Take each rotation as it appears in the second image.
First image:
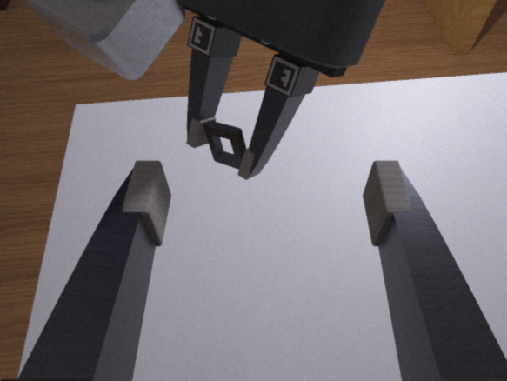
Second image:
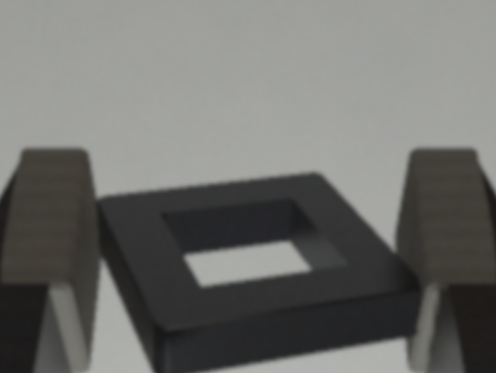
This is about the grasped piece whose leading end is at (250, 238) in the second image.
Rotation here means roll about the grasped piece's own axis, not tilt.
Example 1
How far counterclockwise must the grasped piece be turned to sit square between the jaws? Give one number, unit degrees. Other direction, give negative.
-19
